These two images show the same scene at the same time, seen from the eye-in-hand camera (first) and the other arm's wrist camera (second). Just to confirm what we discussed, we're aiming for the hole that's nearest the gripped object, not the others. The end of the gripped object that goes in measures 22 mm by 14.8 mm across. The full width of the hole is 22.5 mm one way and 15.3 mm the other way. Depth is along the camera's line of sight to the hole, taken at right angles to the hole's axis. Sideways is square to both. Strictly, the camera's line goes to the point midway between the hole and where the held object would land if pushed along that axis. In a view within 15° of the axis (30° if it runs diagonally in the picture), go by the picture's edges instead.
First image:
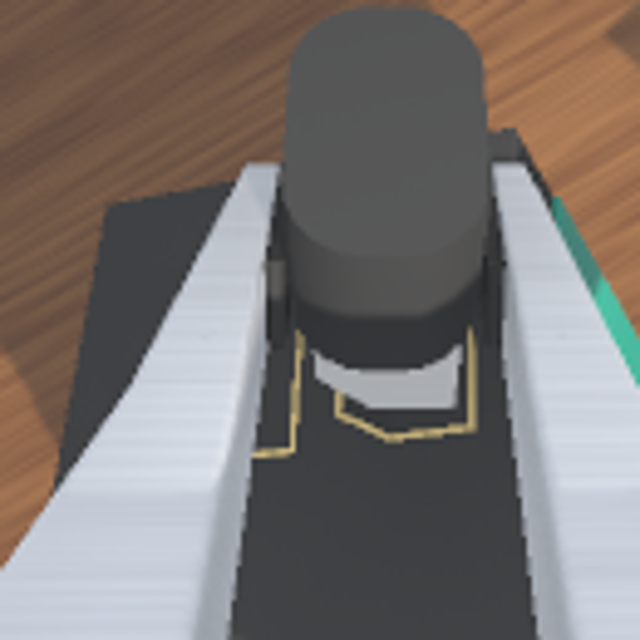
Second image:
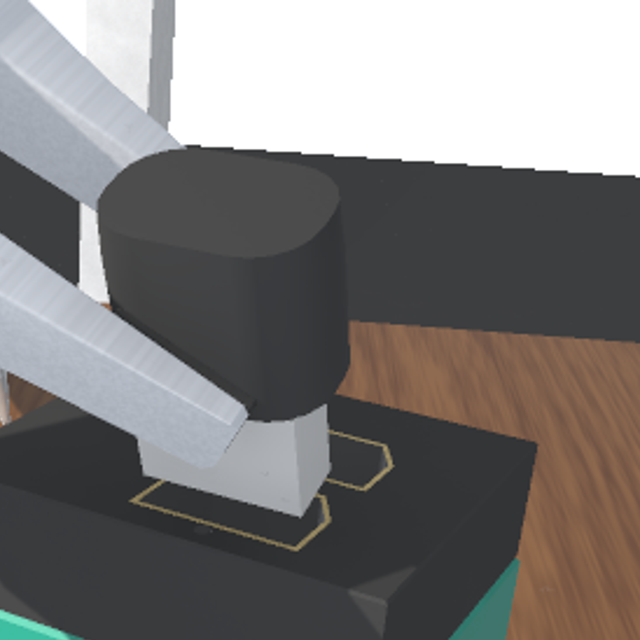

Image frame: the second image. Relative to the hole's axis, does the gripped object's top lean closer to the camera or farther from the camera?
Closer
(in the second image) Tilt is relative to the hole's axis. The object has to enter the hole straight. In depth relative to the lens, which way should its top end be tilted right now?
Away from the lens
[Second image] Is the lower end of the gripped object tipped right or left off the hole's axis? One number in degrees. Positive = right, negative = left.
+8.6
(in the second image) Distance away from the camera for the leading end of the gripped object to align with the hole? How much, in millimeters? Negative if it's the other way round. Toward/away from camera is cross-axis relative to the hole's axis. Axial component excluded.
+0.1
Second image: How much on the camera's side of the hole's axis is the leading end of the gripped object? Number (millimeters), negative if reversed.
+0.1
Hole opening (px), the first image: (405, 336)
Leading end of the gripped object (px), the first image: (385, 313)
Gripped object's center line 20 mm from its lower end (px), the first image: (385, 224)
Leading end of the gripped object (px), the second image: (246, 458)
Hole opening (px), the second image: (241, 502)
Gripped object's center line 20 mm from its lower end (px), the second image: (231, 334)
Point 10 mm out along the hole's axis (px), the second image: (247, 431)
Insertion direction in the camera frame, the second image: [-0.05, 0.89, 0.46]
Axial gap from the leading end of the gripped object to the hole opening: 6.3 mm
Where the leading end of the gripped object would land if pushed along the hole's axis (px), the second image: (242, 502)
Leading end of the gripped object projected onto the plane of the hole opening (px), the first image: (405, 335)
